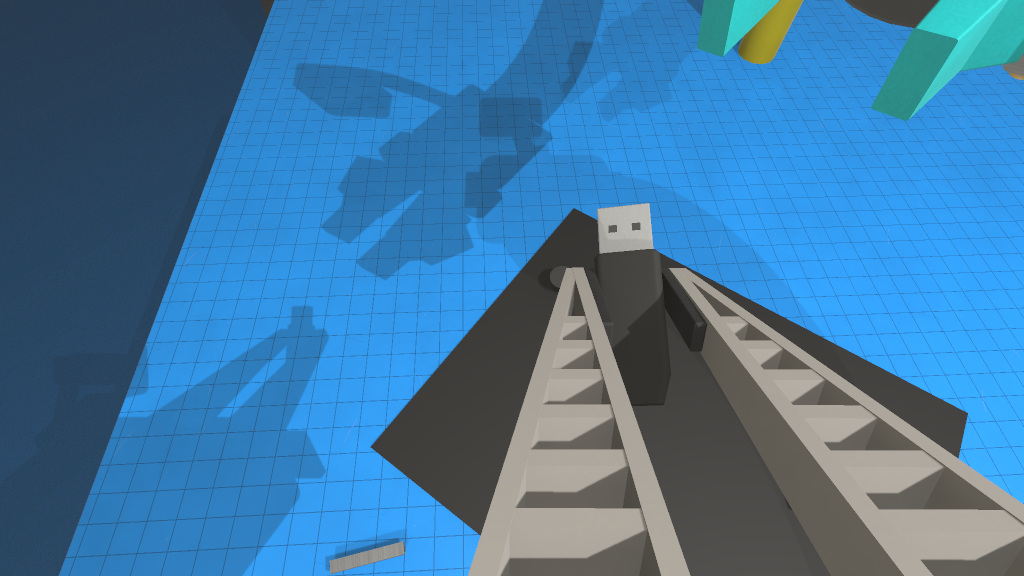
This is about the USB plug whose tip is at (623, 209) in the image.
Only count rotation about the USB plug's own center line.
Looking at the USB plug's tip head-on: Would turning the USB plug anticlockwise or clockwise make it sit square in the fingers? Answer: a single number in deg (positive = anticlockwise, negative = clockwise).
14

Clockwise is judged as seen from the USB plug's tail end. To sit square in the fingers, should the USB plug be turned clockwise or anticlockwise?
Clockwise

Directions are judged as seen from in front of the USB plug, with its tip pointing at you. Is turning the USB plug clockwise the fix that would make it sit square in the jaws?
No
